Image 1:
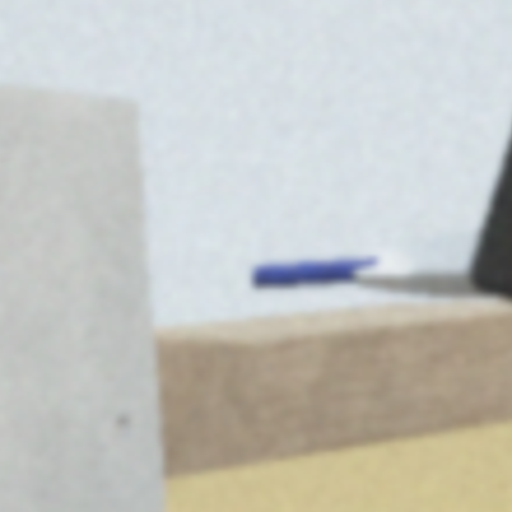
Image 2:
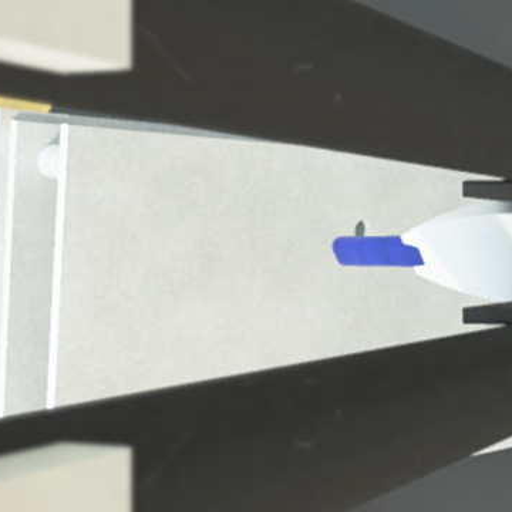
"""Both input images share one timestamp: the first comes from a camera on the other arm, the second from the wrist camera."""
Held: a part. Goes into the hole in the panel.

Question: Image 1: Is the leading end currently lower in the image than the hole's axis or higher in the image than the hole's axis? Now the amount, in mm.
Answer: Higher, 21.4 mm
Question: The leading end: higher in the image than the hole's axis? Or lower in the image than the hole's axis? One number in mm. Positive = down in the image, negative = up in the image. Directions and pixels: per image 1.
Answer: -21.4
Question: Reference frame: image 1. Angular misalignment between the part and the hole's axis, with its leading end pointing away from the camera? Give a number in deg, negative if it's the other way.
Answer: -6
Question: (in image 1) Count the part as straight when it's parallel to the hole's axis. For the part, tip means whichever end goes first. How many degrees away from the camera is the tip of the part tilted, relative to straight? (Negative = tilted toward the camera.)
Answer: -6°
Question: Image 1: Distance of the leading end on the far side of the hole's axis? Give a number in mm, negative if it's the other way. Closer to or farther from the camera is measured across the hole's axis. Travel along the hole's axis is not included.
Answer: -1.9
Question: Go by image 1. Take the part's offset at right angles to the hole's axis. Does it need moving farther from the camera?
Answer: Yes.
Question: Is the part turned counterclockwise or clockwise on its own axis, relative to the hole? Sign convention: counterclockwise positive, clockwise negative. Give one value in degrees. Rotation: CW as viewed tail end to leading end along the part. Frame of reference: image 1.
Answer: 28
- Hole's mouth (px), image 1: [123, 428]
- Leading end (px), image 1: [254, 277]
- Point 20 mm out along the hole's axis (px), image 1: [248, 424]
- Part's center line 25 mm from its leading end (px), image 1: [425, 266]
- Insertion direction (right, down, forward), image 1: [-0.95, 0.05, 0.30]
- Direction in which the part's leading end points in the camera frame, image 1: [-0.98, 0.06, 0.20]
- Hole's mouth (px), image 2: [363, 234]
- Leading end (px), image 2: [342, 251]
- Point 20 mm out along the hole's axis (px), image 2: [442, 246]
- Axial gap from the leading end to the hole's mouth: 22.6 mm
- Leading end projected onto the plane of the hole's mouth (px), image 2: [251, 235]
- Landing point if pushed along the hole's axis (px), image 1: [112, 285]
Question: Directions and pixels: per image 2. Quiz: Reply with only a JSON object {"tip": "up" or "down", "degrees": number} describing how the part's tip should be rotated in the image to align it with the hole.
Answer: {"tip": "up", "degrees": 6}
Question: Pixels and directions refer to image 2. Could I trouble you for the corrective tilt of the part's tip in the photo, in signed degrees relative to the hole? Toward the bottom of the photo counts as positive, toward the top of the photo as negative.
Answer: -6°
